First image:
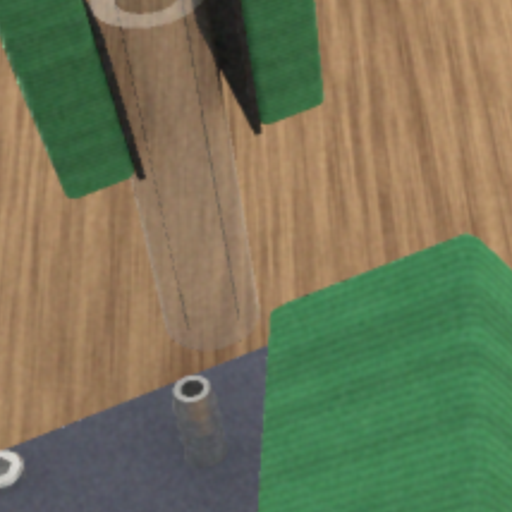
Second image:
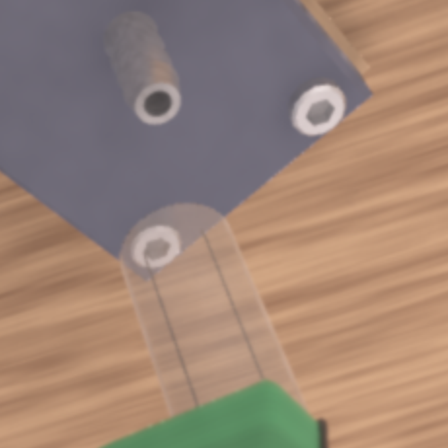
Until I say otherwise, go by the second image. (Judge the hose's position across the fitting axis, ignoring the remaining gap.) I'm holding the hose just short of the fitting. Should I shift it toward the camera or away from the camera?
I should shift it toward the camera.

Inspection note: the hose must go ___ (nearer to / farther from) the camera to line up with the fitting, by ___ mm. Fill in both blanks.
Nearer to, 5 mm

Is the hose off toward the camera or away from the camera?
away from the camera

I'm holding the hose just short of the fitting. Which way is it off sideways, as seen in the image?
Left.

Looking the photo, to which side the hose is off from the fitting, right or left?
Left

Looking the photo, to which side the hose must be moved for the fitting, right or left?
Right
